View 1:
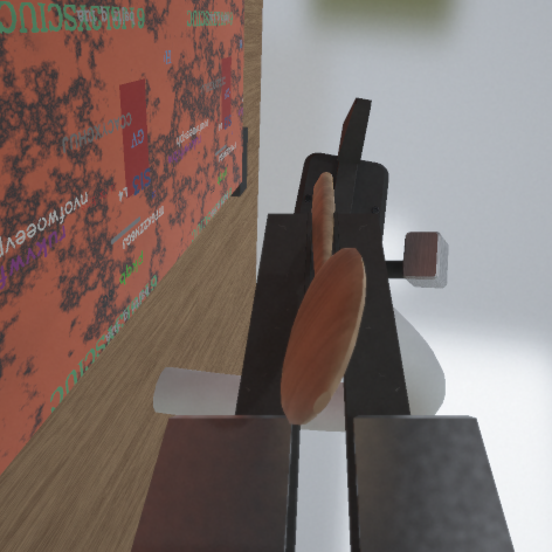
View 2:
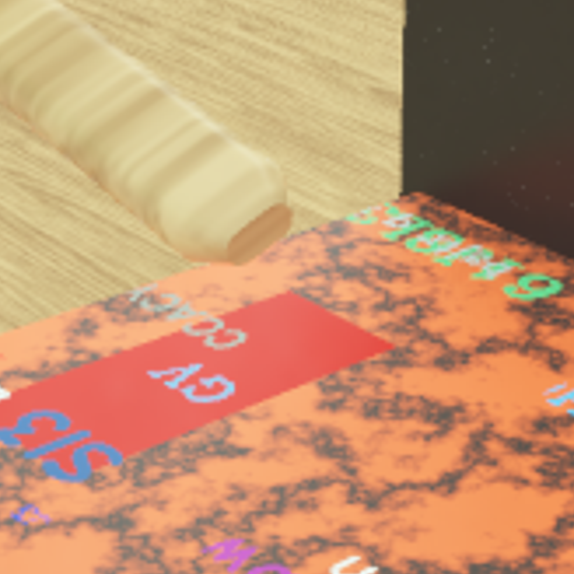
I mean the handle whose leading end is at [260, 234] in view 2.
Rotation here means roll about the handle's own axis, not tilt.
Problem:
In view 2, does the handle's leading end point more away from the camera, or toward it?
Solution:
toward
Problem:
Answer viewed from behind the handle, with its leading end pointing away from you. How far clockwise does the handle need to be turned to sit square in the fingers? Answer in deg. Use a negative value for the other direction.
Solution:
-31
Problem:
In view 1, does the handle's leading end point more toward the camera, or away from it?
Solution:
away
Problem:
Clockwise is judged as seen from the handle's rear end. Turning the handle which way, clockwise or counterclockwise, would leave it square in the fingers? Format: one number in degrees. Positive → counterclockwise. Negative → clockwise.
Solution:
31
